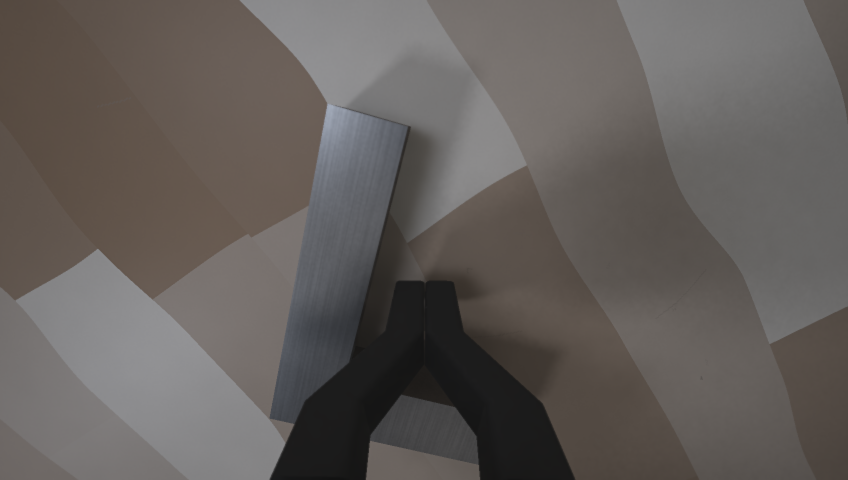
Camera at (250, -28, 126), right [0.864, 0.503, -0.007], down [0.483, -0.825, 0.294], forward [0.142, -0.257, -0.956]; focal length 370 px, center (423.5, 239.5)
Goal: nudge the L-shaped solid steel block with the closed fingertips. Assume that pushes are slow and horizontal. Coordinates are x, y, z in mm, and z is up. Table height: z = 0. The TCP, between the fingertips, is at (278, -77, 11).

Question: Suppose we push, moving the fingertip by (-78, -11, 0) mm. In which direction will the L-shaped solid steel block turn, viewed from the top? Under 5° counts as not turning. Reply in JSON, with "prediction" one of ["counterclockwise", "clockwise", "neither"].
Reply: {"prediction": "counterclockwise"}

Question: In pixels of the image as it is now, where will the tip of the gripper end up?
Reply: (195, 216)
